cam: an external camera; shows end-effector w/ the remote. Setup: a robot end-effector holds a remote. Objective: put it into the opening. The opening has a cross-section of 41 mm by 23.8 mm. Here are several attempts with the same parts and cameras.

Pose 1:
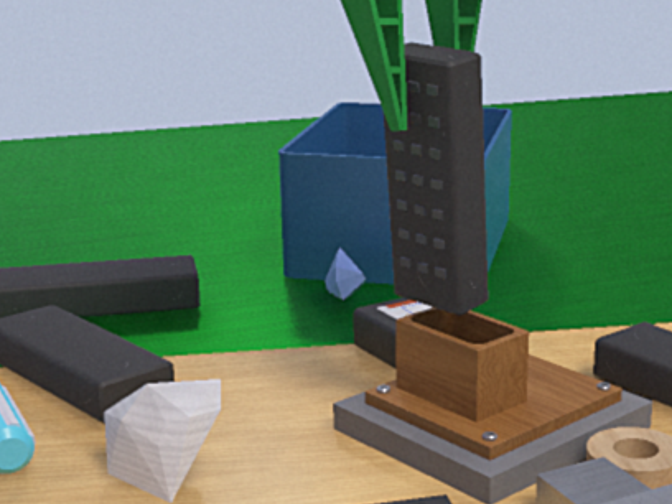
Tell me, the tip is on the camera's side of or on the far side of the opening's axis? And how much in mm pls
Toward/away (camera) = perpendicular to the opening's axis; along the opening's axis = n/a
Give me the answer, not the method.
Far side, 8.9 mm
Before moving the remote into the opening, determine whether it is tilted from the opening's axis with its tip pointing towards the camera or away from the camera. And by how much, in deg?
Away, 5 degrees
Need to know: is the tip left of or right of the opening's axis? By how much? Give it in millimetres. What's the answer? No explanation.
Left, 8.5 mm
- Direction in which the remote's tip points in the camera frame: [0.03, 0.90, 0.44]

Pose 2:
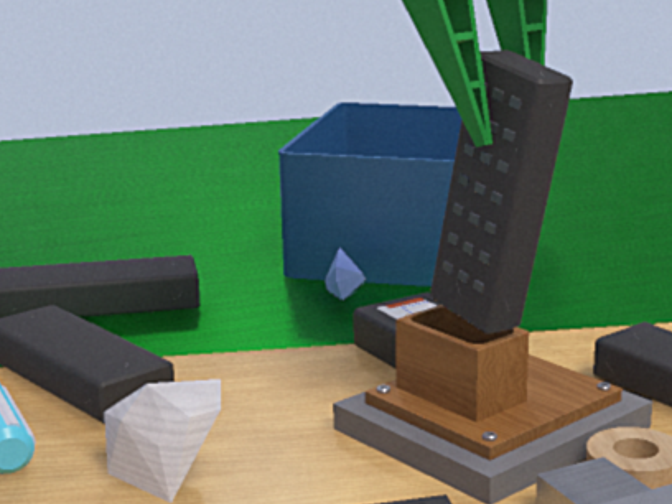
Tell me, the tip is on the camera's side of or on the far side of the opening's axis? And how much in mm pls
Camera's side, 4.3 mm
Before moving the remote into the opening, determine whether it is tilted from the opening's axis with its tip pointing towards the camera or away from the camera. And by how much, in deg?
Away, 4 degrees
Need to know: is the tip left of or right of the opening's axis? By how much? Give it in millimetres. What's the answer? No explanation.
Right, 4.8 mm
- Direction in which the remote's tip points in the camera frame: [-0.17, 0.88, 0.43]

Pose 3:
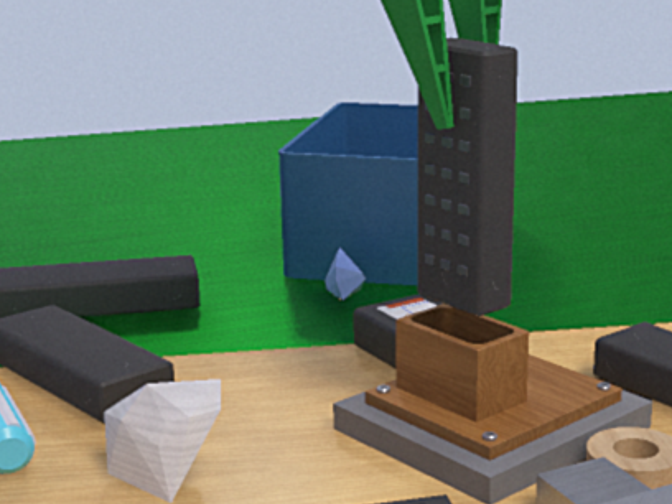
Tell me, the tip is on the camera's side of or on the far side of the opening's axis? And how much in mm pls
Camera's side, 0.4 mm
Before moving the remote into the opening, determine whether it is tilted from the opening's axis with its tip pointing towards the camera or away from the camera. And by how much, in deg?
0 degrees
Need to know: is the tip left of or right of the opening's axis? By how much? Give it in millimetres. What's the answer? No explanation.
Right, 0.6 mm
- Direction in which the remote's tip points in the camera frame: [-0.01, 0.93, 0.37]

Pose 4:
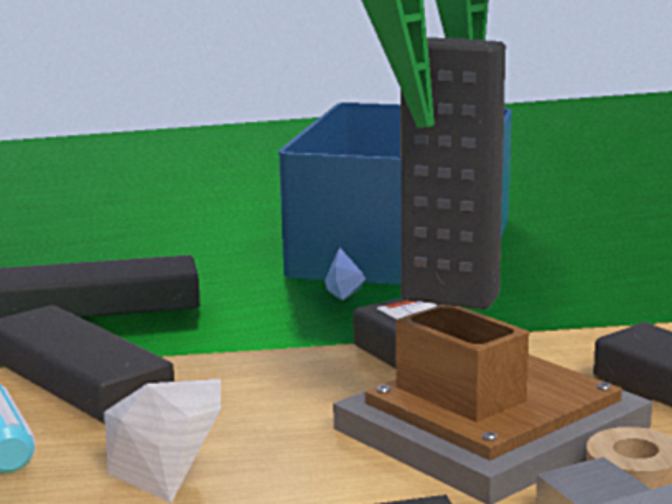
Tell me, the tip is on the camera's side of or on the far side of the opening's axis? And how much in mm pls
0.0 mm
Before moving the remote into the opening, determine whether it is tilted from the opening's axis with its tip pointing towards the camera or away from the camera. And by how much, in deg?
0 degrees
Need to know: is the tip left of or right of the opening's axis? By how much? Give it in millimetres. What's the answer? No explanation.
Left, 4.7 mm
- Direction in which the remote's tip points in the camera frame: [-0.01, 0.93, 0.37]

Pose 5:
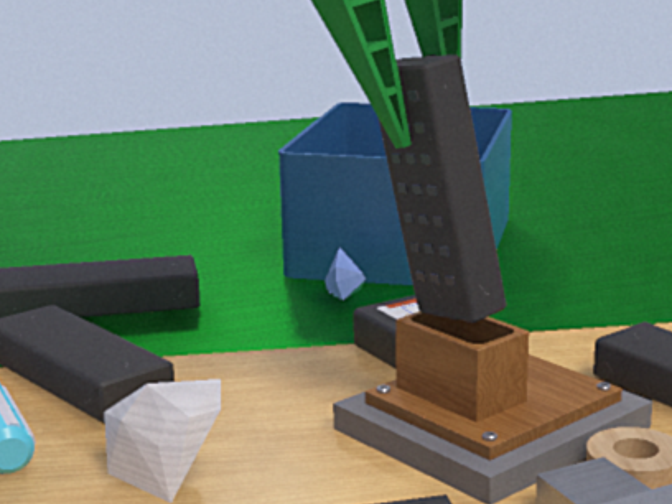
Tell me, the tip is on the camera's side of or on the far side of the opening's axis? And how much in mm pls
Far side, 3.0 mm
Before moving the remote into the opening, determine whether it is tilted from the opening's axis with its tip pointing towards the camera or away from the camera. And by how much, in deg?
Towards, 2 degrees
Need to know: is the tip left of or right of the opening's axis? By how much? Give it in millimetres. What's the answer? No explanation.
Right, 0.1 mm
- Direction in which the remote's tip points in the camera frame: [0.18, 0.93, 0.33]

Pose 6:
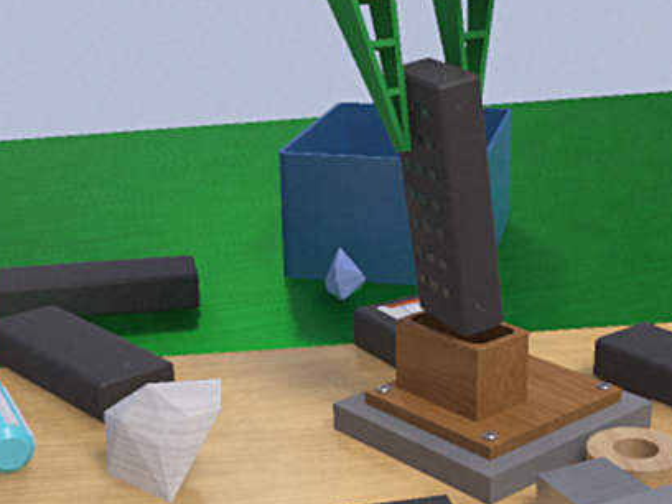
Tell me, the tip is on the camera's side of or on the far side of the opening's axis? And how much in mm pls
Camera's side, 0.4 mm
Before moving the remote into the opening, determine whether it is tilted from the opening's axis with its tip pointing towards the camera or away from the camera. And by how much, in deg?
Away, 7 degrees
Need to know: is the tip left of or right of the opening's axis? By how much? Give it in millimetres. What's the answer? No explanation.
Left, 0.3 mm
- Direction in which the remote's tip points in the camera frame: [0.10, 0.88, 0.47]

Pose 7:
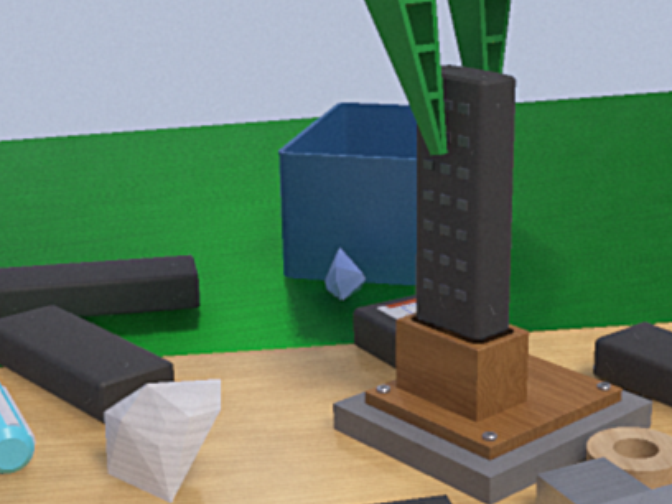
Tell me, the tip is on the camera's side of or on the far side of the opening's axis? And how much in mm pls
0.0 mm
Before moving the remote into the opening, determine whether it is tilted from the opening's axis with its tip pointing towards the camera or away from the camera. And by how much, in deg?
0 degrees
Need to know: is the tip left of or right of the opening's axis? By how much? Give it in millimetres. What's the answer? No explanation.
0.0 mm
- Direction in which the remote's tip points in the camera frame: [-0.01, 0.93, 0.37]

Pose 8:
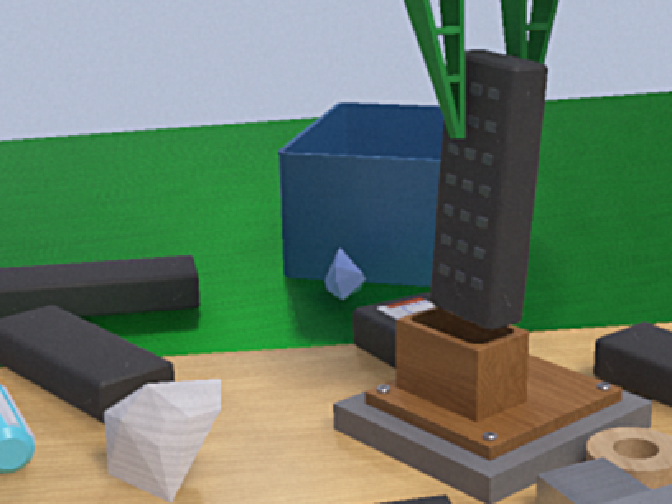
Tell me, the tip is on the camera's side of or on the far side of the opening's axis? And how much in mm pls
Camera's side, 4.1 mm
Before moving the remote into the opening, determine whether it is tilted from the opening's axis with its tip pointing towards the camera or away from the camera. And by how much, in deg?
0 degrees
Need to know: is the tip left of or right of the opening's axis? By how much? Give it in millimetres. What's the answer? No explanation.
Right, 5.2 mm
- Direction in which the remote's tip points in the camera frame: [-0.08, 0.93, 0.37]
